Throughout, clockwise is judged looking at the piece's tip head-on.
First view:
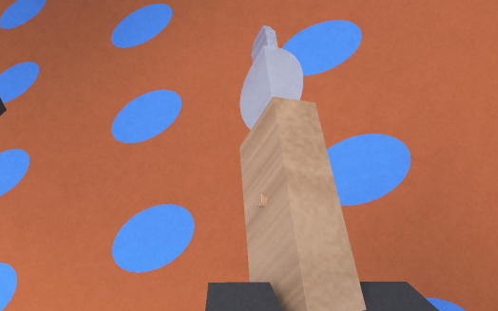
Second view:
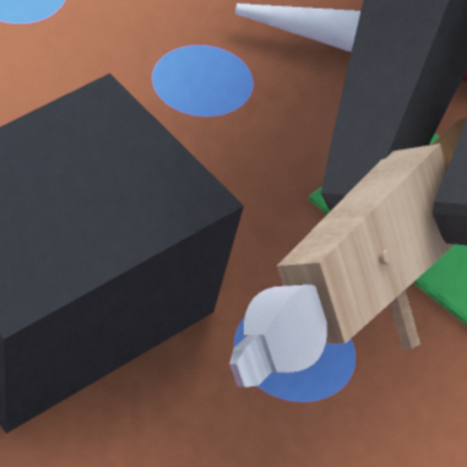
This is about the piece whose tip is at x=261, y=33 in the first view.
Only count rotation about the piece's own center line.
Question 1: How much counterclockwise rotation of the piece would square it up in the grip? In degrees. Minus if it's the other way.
-12
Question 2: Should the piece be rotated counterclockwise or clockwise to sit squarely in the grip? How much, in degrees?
12° clockwise
